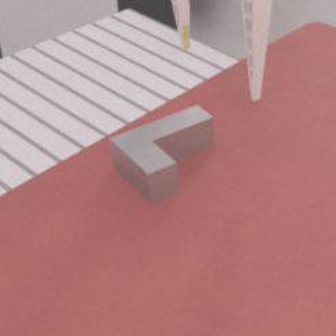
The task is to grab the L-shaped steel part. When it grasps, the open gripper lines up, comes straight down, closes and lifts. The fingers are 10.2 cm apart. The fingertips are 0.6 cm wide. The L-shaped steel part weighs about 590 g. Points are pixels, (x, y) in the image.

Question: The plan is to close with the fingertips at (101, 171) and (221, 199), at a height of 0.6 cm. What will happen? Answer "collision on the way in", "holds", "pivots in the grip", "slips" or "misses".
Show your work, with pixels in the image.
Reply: Way in: clear.
The fingers overlap it by 2.1 cm from their tips.
They meet a corner or a slope.
That's too steep for friction to hold.
Answer: slips
